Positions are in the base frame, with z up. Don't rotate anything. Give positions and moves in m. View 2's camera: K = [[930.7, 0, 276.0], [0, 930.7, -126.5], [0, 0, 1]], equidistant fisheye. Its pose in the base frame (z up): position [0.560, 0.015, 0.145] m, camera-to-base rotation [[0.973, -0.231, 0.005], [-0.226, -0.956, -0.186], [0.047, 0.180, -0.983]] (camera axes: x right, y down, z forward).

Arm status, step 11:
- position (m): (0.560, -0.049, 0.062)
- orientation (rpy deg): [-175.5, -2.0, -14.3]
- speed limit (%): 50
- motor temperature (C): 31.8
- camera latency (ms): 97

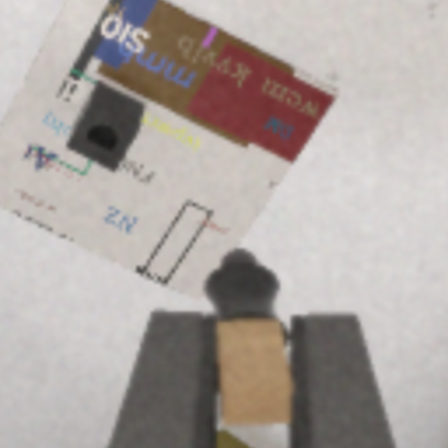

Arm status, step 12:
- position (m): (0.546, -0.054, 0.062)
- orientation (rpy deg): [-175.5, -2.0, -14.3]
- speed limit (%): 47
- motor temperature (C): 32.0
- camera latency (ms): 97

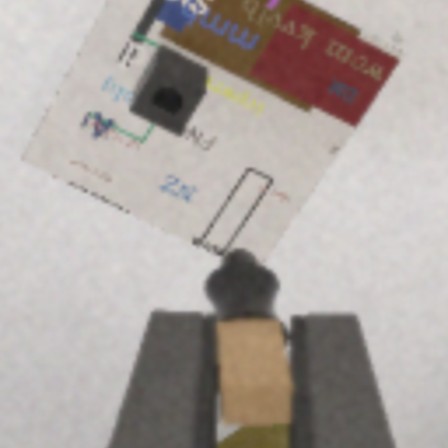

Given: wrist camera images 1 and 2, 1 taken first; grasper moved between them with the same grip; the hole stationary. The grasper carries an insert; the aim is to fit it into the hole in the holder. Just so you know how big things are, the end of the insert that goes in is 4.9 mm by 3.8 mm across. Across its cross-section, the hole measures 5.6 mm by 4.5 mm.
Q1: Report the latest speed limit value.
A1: 47%

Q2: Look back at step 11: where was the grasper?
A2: (0.560, -0.049, 0.062)

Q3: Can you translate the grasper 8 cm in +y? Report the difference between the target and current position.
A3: (0.000, 0.080, 0.000)
